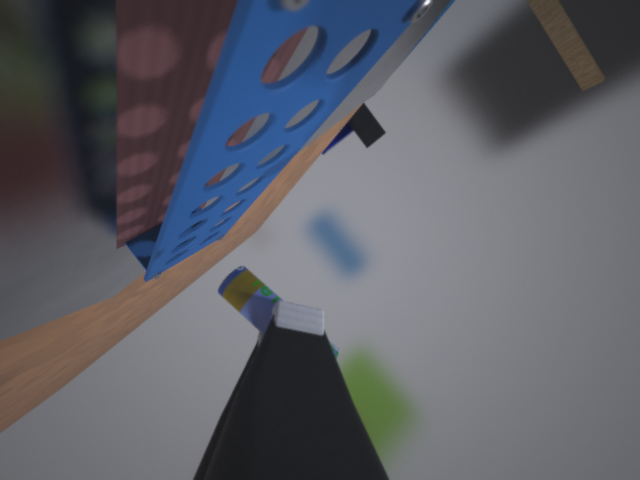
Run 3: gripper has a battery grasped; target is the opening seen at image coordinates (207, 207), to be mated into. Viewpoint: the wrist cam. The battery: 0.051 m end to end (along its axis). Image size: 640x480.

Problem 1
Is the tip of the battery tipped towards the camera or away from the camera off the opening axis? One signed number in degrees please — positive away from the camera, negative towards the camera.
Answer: 17
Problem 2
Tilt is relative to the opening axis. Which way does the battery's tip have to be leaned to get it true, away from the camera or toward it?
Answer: Toward
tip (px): (231, 279)
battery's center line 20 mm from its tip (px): (268, 312)
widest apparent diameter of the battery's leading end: 37 px
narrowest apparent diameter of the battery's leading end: 10 px
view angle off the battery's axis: 73°
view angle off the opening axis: 76°
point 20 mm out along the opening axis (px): (237, 248)
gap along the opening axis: 28 mm
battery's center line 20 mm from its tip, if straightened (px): (261, 318)
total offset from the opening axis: 9 mm
